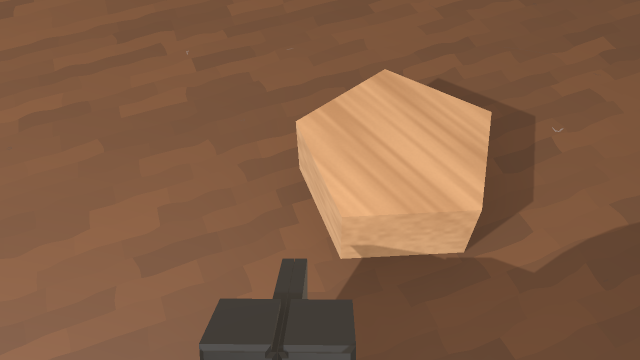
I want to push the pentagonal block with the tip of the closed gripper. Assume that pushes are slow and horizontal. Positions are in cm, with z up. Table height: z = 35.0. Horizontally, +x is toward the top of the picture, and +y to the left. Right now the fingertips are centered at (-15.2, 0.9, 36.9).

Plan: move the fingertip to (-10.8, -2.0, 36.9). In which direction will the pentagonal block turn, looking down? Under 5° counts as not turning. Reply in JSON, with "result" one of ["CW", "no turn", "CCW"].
{"result": "no turn"}

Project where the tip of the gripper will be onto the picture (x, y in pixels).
(388, 164)

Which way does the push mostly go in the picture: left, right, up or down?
up
